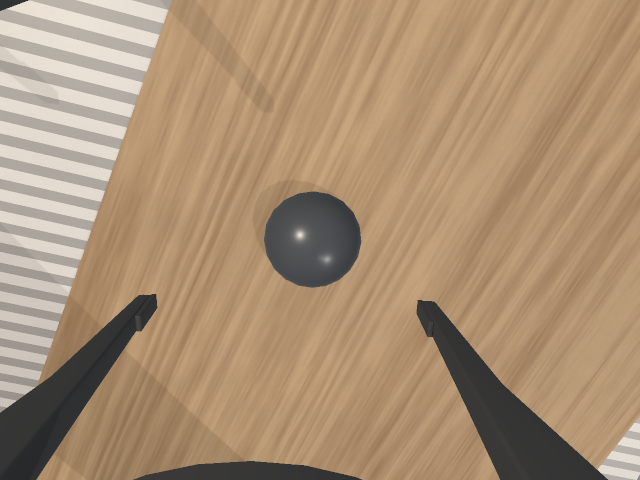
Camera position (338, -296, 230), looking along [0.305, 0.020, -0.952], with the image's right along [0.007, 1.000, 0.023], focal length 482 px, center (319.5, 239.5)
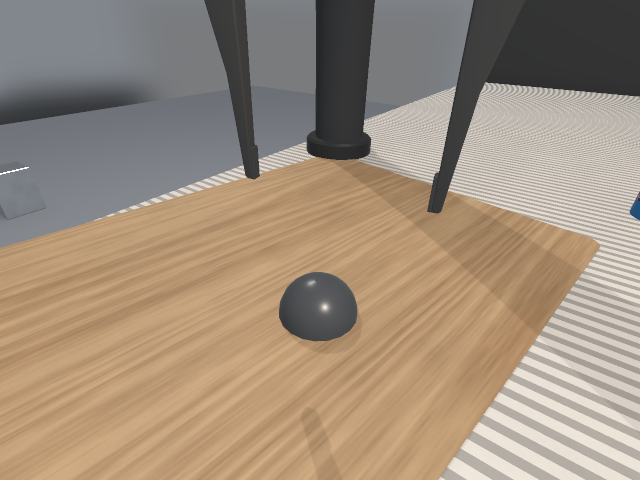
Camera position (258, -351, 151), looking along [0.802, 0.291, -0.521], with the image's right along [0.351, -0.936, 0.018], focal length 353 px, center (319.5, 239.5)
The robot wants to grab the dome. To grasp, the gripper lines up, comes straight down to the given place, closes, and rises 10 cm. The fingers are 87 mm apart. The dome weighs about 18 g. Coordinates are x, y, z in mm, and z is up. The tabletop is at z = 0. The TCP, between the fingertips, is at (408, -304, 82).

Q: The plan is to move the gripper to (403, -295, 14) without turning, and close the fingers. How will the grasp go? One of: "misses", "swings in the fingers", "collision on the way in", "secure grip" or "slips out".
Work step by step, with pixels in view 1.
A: Open fingertips: (218, 227) and (404, 232)
Their height above the table: 14 mm
Way in: clear.
The fingers overlap it by 9 mm from their tips.
They meet a corner or a slope.
That's too steep for friction to hold.
Answer: slips out

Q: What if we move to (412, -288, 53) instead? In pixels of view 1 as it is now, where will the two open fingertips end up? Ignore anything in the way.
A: (220, 279) and (439, 284)

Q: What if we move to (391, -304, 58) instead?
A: (172, 231) and (405, 237)

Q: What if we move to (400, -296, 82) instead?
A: (177, 277) and (440, 283)

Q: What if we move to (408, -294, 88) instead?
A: (180, 307) and (448, 313)
